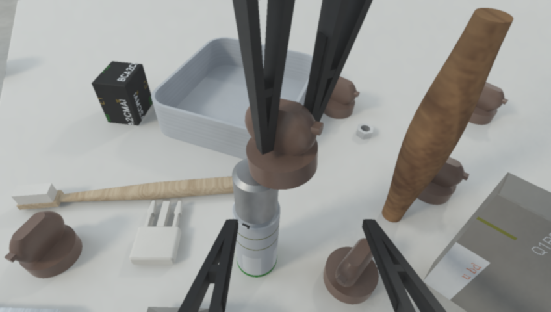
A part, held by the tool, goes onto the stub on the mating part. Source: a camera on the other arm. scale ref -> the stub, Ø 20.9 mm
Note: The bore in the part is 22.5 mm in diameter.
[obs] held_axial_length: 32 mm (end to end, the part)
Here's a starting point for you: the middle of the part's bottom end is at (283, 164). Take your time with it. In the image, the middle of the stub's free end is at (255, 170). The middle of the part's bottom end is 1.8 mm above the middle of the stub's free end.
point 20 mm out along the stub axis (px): (255, 136)
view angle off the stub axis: 41.8 degrees
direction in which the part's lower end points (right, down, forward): [0.07, 0.72, 0.69]
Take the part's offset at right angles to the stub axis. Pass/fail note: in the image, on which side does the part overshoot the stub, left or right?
Right
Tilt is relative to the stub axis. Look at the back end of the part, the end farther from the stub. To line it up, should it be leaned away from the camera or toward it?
Toward it
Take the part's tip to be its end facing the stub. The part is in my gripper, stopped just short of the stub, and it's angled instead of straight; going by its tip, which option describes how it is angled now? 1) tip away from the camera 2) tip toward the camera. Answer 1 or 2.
2
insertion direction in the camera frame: [-0.03, 0.69, 0.72]
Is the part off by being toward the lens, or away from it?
Away from the lens, 2.8 mm.
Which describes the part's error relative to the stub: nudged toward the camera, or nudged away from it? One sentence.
It's nudged away from the camera.
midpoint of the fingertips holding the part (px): (286, 141)
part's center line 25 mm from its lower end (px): (279, 118)
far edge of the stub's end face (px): (256, 156)
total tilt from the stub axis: 6.5 degrees
